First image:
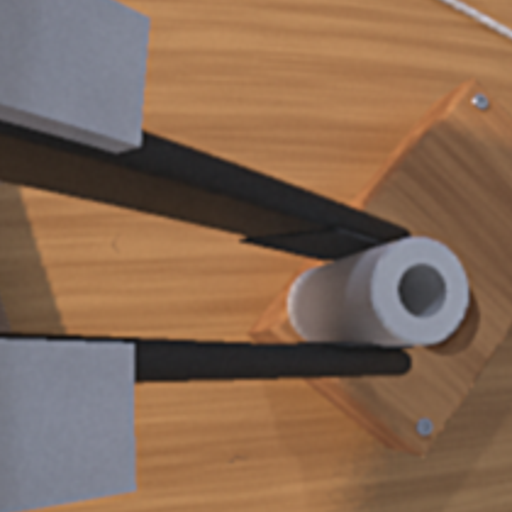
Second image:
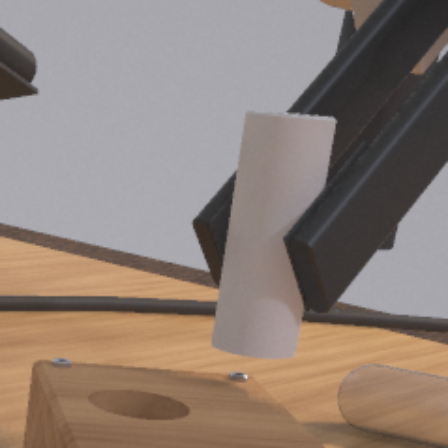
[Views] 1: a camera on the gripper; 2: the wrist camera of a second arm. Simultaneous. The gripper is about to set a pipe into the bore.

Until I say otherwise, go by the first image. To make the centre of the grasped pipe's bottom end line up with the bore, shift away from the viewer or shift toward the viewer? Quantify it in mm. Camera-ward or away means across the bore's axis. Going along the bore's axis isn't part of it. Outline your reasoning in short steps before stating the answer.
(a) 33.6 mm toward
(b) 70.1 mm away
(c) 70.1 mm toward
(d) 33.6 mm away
The first image: tip at [325, 305], bore at [445, 315]
The second image: tip at [253, 348], bore at [138, 404]
Let g be the gap along the axis, d the offset away from the first image's camera, and s the offset downward in the first image
s ≈ -6.8 mm
In the first image it looks -25.9 mm out along the axis: 0.48 g + 0.88 d + 0.03 s = -25.9
In the second image it looks 14.9 mm out along the axis: 0.96 g - 0.24 d + 0.13 s = 14.9
Solving: g = 8.0 mm, d = -33.6 mm
=> d
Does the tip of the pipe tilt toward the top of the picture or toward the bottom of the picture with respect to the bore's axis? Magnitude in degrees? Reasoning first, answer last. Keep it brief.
Tip at [325, 305]
30 mm back along its center line: [379, 297]
If it were straight, that would be at [379, 293]
The difference has a component of 3.6 px toward the bottom of the picture
At about 5.42 px/mm, that's 3.6 / 5.42 = 0.7 mm
Its back end leans asin(0.7 / 30) = 1° that way, so its tip points toward the top of the picture
=> 1 degree up
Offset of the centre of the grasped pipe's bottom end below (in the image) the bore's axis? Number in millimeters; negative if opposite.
-6.8
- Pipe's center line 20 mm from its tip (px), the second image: [268, 254]
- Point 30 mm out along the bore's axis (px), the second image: [161, 251]
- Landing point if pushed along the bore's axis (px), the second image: [246, 385]
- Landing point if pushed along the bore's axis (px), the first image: [314, 308]
